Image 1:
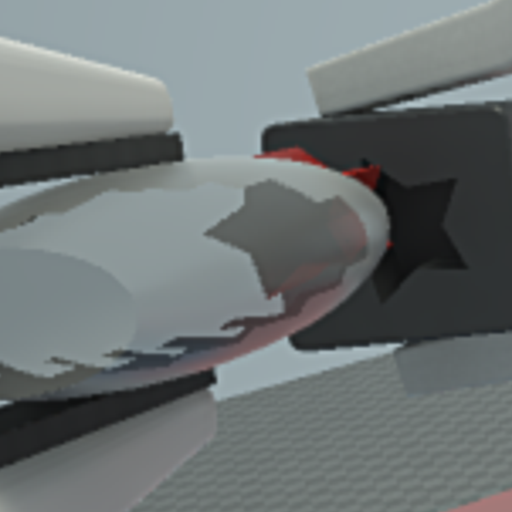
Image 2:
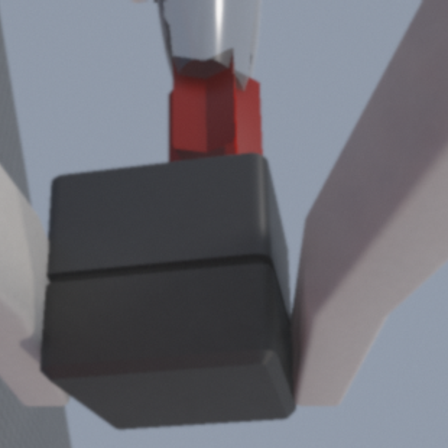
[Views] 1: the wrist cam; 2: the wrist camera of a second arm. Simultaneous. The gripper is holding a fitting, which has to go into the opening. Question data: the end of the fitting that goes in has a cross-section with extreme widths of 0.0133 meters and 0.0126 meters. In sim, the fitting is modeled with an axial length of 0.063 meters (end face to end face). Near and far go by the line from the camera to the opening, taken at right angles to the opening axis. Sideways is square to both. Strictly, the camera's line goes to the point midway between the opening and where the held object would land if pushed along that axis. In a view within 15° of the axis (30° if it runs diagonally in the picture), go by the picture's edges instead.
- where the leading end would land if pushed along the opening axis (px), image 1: [357, 200]
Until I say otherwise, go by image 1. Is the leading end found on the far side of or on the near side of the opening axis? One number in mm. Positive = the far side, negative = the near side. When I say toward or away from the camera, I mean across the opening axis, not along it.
+3
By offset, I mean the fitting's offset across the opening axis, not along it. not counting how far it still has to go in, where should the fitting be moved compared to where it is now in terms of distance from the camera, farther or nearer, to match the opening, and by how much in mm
nearer, 3 mm
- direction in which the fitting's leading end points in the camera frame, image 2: [0.02, 0.94, -0.33]
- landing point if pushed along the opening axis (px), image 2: [213, 228]
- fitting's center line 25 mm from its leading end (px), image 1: [238, 241]
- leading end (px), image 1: [330, 209]
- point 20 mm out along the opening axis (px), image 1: [340, 255]
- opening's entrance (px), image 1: [397, 229]
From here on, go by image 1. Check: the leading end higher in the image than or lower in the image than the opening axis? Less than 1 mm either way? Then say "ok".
higher
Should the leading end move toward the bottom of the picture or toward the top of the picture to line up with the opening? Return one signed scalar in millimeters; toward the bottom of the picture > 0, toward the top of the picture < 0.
+4
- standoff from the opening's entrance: 9 mm
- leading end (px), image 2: [212, 167]
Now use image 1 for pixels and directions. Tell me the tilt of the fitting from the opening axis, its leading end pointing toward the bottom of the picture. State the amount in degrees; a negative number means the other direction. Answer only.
0
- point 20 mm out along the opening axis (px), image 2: [180, 85]
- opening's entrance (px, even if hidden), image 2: [180, 217]
